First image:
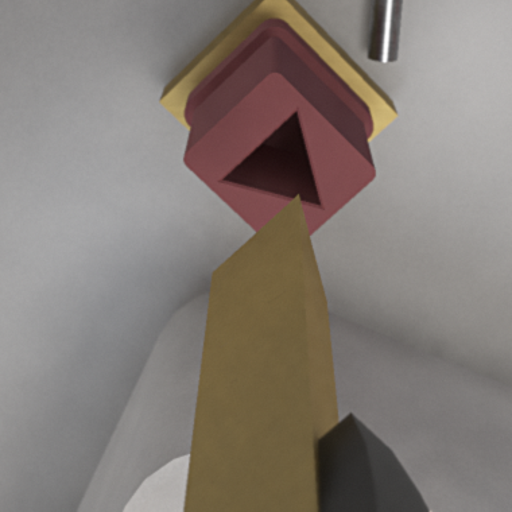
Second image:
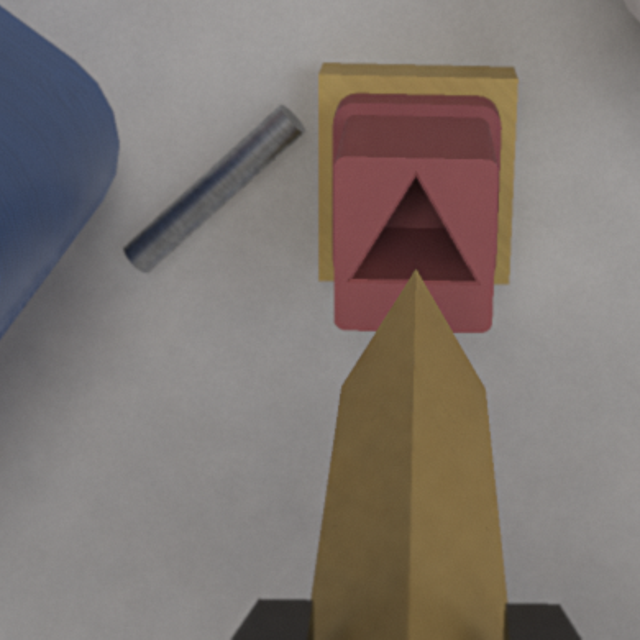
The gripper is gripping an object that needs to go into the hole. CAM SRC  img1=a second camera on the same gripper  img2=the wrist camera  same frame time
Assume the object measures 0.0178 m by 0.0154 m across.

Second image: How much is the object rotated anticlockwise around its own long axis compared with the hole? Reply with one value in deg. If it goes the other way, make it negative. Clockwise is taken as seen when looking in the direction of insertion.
0
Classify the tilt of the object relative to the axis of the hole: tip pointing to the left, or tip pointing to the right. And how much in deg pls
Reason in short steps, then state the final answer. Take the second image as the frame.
Tip at (414, 348)
50 mm back along its center line: (409, 567)
If it were straight, that would be at (409, 567)
The difference has a component of 0.0 px to the right
At about 11.51 px/mm, that's 0.0 / 11.51 = 0.0 mm
Its rear end leans asin(0.0 / 50) = 0° that way
Answer: 0°
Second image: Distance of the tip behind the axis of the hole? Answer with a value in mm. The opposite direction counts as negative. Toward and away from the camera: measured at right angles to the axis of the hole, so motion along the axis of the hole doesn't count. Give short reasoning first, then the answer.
The second image: tip at (414, 348), hole at (414, 246)
The first image: tip at (279, 256), hole at (280, 166)
Let g be the gap along the axis, d the offset away from the second image's camera, and s the offset to the right in the second image
s ≈ 0.3 mm
In the second image it looks 12.4 mm out along the axis: 0.31 g + 0.95 d = 12.4
In the first image it looks 13.3 mm out along the axis: 0.33 g - 0.69 d + 0.65 s = 13.3
Solving: g = 39.8 mm, d = 0.1 mm
Answer: 0.1
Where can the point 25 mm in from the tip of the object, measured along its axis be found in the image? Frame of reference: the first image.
(280, 337)
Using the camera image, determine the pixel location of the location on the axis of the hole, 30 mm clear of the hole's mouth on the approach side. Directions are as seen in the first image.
(281, 230)
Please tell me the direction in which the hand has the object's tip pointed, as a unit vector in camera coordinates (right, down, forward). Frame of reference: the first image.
[-0.02, -0.35, 0.94]
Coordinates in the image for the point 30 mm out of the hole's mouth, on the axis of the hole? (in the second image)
(412, 319)
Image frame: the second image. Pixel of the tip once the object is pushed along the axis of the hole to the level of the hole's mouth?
(416, 247)
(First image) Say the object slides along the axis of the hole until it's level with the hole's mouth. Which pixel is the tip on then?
(278, 167)
